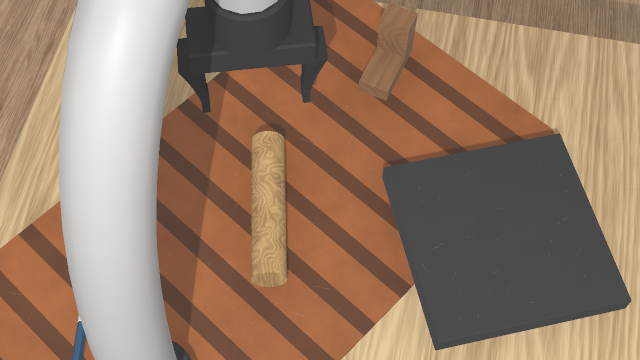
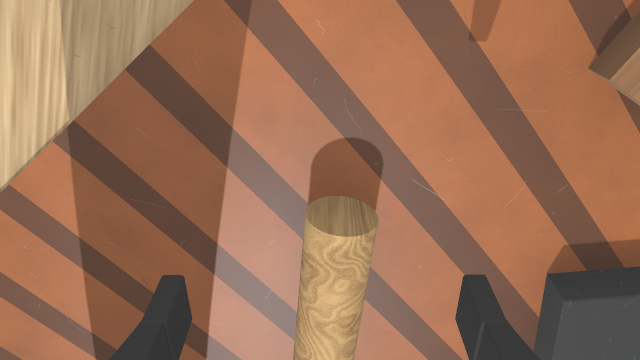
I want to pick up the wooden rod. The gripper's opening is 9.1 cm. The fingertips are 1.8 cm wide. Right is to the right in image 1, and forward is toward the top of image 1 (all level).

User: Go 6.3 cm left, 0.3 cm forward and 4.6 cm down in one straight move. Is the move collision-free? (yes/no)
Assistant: yes
